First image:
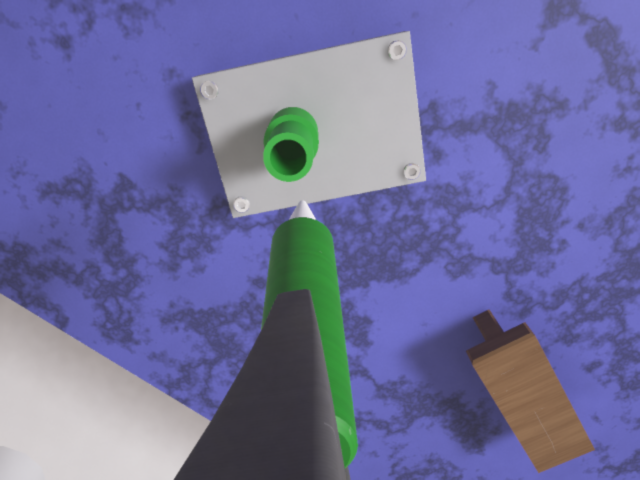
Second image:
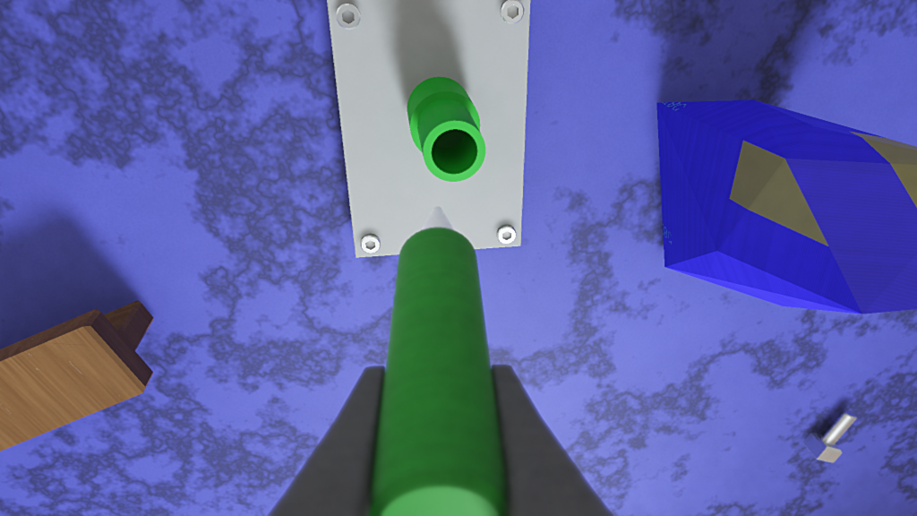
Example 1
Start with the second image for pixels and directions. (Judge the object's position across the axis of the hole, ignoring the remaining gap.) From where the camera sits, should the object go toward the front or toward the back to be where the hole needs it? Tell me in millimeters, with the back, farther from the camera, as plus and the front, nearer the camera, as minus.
-1.9 mm
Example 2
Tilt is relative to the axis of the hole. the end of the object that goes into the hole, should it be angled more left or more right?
left
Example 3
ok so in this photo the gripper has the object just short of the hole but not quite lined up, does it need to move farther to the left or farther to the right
farther to the right
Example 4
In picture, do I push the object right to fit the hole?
Yes
